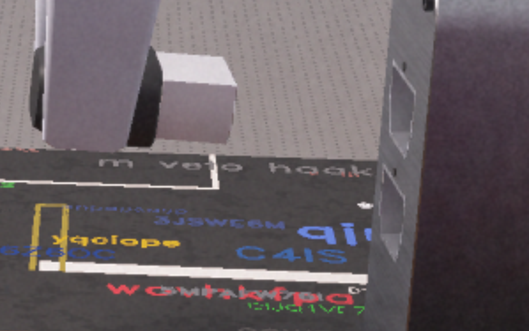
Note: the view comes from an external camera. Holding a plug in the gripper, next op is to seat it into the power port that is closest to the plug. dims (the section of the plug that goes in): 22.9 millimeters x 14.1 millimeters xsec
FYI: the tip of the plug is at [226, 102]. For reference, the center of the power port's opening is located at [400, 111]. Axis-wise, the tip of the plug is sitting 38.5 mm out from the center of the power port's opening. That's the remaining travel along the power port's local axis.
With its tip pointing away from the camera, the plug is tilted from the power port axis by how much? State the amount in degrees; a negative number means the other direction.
1.4
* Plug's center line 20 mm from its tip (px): [134, 95]
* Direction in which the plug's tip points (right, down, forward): [1.00, 0.08, -0.03]
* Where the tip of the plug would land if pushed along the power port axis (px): [405, 103]
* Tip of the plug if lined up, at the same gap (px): [223, 110]
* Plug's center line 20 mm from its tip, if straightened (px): [134, 101]
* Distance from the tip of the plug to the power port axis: 4.4 mm
